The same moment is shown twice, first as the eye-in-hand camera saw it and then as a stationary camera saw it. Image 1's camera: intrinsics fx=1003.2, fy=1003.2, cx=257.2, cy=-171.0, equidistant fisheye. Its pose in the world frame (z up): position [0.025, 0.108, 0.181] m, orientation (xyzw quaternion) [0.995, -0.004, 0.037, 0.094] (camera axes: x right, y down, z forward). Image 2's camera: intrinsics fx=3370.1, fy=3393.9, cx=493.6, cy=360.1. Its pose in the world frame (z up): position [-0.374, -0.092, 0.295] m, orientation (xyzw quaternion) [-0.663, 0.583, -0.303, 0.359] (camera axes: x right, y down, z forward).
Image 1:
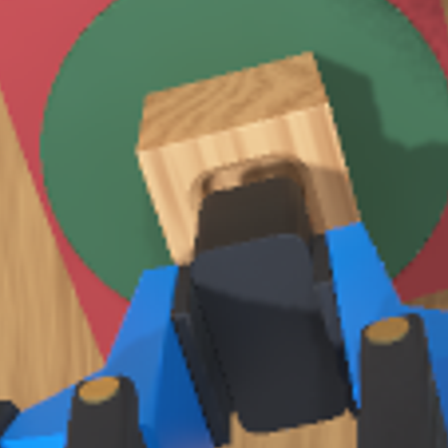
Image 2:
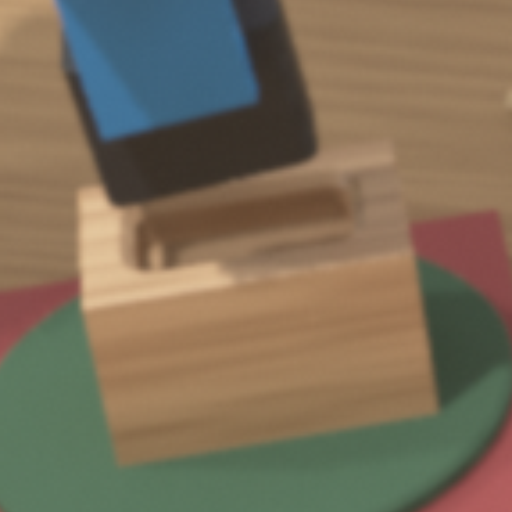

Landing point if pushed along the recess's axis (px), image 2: (224, 221)
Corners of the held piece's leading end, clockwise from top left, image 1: (194, 195), (296, 171), (342, 339), (245, 361)
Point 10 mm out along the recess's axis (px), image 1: (273, 280)
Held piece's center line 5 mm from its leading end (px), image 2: (202, 128)
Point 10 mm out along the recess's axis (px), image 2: (230, 161)
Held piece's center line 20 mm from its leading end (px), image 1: (272, 328)
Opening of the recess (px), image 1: (269, 251)
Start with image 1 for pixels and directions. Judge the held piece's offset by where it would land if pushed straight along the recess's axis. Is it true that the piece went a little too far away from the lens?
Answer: No
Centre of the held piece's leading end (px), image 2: (211, 156)
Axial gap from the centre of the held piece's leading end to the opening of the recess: 11 mm
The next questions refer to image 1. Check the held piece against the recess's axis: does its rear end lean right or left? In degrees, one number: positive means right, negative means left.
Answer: -2.2
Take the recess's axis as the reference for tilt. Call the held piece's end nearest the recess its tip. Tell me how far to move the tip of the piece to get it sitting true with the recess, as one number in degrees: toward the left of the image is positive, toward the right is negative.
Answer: 2.2°
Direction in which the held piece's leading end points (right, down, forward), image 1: [0.00, 0.00, 1.00]
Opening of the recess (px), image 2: (241, 219)
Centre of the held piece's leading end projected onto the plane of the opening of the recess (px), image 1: (266, 238)
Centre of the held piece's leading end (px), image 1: (270, 270)
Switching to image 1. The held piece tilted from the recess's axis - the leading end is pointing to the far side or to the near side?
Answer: Far side
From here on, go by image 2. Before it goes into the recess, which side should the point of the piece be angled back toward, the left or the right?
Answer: It should be angled back toward the left.
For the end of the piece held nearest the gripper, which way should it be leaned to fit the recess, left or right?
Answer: right
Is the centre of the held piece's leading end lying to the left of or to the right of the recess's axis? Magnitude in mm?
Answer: Left, 3 mm
